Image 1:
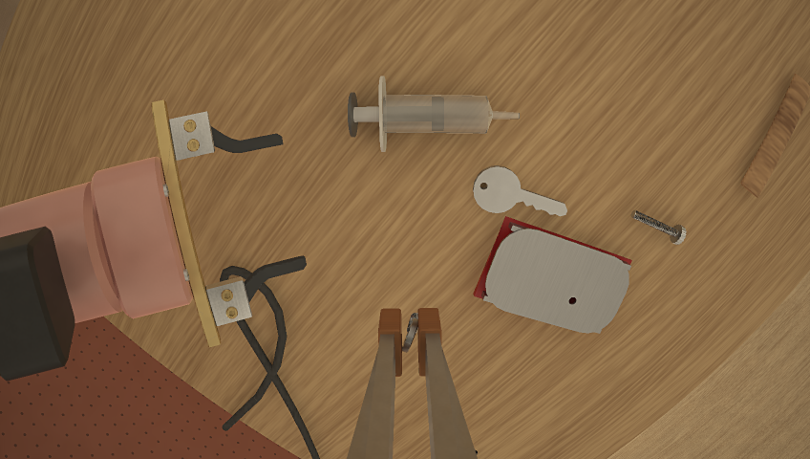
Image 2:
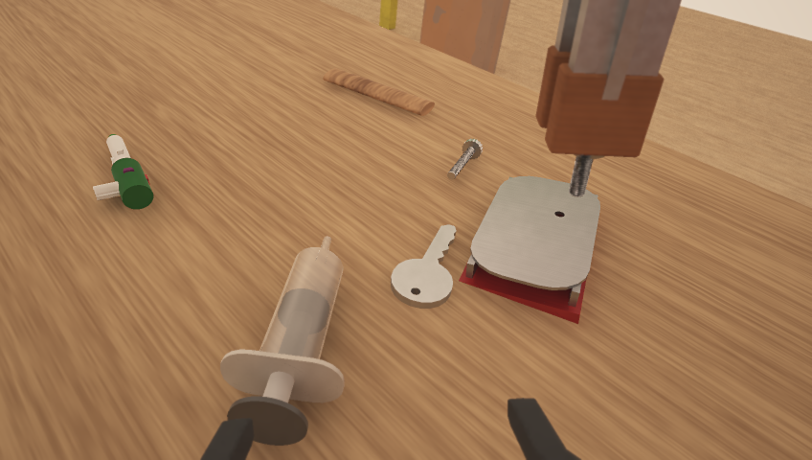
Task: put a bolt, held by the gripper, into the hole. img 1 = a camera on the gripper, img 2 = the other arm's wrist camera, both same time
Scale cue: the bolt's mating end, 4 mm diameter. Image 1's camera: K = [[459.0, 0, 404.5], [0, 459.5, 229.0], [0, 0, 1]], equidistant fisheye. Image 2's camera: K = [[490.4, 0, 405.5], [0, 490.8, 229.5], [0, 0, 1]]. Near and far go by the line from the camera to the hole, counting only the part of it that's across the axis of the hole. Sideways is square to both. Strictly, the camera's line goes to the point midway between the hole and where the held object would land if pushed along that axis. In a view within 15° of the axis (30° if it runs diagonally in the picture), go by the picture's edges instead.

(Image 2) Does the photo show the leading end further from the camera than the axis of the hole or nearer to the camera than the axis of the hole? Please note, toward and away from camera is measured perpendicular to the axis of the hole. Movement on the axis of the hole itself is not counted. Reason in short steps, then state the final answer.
Image 2: leading end at (576, 192), hole at (559, 214)
Image 1: leading end at (415, 316), hole at (572, 300)
Let g be the gap along the axis, d the offset away from image 2's camera, and s the offset to the right in image 2
s ≈ 3.5 mm
In image 2 it looks 6.1 mm out along the axis: 0.84 g + 0.53 d = 6.1
In image 1 it looks -53.5 mm across the axis (right is positive): 0.54 d - 0.84 s = -53.5
Solving: g = 66.3 mm, d = -93.6 mm
Answer: nearer
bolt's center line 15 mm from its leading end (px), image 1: (411, 332)
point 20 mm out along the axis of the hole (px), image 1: (583, 315)
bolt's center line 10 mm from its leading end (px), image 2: (584, 159)
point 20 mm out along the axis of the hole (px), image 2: (568, 177)
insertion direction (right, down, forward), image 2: [-0.01, 0.81, 0.59]
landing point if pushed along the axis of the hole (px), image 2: (532, 364)
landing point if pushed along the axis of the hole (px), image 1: (415, 262)
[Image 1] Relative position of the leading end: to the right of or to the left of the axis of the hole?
left
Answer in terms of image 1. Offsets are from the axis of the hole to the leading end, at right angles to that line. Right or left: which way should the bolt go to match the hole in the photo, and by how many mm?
Right, 71.6 mm
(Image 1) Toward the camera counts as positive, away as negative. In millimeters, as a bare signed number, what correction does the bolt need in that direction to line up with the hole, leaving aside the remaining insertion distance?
-61.2
